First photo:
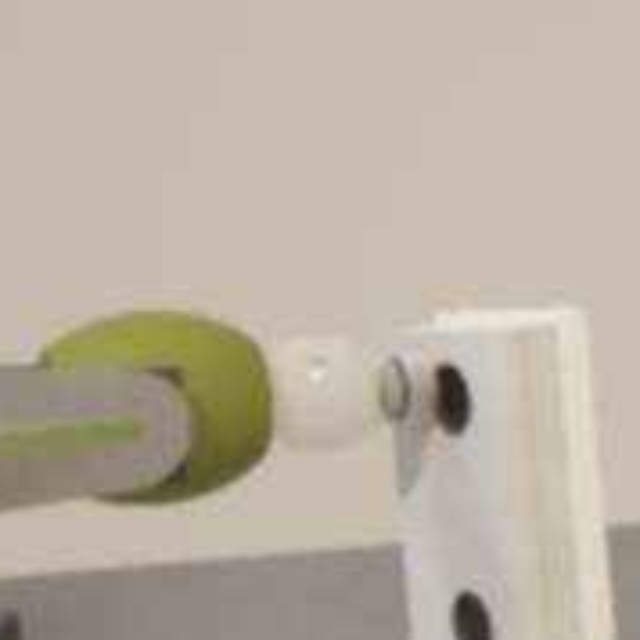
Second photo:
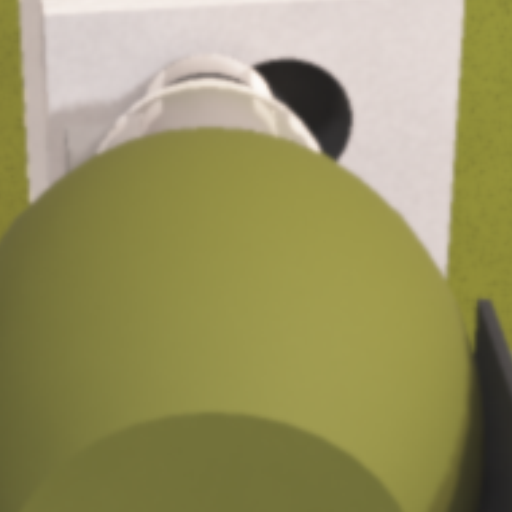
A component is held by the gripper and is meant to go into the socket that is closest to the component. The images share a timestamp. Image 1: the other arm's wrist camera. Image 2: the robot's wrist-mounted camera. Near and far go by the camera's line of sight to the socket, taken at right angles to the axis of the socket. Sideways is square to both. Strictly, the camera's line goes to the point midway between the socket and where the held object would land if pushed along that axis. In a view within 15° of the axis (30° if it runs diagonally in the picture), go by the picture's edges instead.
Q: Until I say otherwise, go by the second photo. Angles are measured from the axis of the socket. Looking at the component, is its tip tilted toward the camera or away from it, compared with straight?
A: away

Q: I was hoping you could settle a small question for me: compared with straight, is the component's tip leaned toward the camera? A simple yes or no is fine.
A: No

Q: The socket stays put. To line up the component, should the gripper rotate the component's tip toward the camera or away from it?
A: Rotate the tip 6° toward the camera.

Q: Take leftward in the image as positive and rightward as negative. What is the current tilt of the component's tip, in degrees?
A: -7°

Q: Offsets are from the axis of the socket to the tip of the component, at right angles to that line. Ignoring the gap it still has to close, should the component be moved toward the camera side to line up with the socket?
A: No

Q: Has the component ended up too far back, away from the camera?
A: No

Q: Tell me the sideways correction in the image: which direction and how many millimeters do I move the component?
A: Right, 6 mm

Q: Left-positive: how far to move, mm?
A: -6 mm
